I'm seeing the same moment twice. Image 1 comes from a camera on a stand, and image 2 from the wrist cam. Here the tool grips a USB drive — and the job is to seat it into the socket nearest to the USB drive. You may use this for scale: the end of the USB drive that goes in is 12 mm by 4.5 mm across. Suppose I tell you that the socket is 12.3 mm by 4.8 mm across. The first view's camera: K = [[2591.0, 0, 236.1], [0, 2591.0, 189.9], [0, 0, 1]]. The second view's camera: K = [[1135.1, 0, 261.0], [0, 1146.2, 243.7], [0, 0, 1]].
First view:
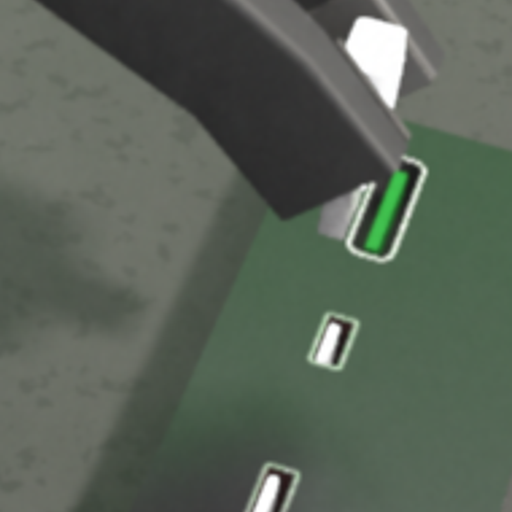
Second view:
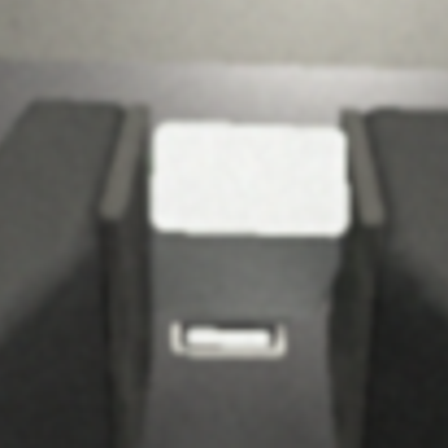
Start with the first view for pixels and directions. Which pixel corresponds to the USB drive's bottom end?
(338, 214)
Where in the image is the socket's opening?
(333, 341)
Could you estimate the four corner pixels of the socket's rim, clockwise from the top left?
(329, 314), (355, 322), (338, 368), (311, 359)
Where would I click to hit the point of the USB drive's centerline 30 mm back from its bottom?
(367, 72)
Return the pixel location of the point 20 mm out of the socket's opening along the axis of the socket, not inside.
(352, 253)
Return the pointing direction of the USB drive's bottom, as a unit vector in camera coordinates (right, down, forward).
[-0.13, 0.75, 0.65]
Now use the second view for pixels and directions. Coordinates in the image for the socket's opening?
(229, 329)
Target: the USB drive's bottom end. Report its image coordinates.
(231, 303)
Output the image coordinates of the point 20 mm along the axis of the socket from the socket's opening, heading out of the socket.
(232, 286)
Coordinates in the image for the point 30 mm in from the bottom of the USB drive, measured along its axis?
(246, 203)
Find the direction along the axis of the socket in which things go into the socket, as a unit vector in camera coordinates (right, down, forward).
[-0.04, 0.30, 0.95]
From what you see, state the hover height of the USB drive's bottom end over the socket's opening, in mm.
27.1 mm
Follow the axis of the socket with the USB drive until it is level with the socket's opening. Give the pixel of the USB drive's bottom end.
(228, 358)
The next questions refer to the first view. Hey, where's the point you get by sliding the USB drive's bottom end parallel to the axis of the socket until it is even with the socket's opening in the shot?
(313, 334)
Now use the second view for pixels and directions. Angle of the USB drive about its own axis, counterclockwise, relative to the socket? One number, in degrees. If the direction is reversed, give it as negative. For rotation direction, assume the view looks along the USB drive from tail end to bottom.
0
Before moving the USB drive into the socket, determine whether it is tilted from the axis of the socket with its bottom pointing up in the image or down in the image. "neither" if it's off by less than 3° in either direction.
neither
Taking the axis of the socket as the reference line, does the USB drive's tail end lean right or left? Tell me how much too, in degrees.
Right, 1°
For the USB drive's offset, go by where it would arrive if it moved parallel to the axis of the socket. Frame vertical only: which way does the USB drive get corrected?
Toward the top
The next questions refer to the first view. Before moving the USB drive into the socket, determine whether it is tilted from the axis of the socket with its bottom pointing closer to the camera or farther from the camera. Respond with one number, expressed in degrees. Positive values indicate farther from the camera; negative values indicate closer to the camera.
1
